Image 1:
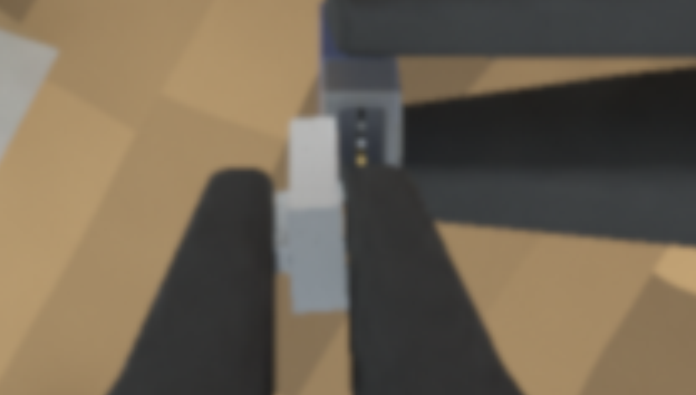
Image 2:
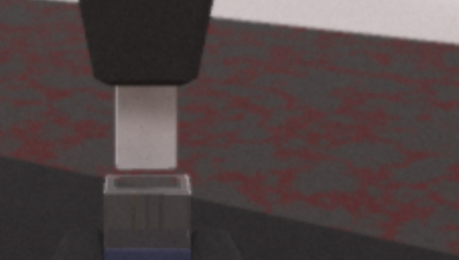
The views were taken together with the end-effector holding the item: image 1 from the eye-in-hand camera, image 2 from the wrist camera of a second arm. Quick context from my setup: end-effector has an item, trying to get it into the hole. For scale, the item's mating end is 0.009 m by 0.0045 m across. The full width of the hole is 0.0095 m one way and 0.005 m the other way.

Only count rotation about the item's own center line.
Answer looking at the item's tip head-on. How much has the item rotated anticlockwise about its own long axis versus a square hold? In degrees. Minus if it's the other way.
-3

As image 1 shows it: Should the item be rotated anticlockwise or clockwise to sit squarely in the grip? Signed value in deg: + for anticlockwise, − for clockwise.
-3
